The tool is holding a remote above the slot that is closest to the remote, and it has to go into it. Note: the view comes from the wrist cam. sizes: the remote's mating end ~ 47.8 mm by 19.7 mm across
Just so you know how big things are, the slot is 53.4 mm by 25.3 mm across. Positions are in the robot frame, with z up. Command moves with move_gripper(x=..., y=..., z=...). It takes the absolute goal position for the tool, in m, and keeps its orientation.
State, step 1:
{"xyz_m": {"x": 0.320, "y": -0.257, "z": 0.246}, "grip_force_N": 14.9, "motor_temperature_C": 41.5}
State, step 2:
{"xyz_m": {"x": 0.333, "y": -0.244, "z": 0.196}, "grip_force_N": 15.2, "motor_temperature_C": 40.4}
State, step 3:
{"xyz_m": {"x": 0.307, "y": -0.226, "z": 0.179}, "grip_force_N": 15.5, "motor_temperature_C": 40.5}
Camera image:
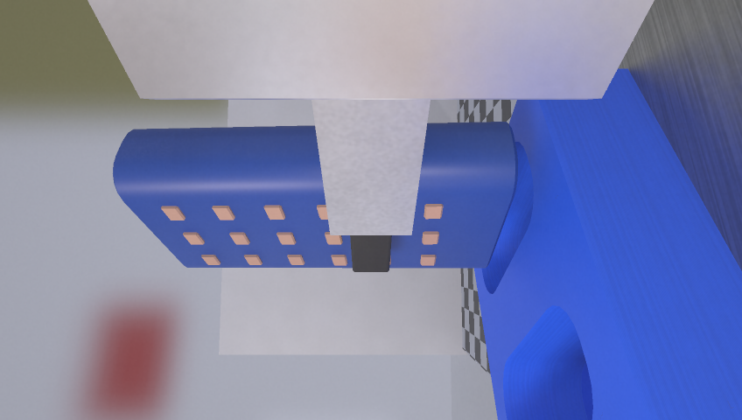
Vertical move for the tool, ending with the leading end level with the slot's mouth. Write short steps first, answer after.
Now at {"x": 0.307, "y": -0.226, "z": 0.179}
Move by {"x": 0.000, "y": 0.000, "z": -0.005}
x: 0.307 + 0.000 = 0.307
y: -0.226 + 0.000 = -0.226
z: 0.179 - 0.005 = 0.174
Answer: move_gripper(x=0.307, y=-0.226, z=0.174)
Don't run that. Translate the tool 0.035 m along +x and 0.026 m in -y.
move_gripper(x=0.342, y=-0.252, z=0.179)
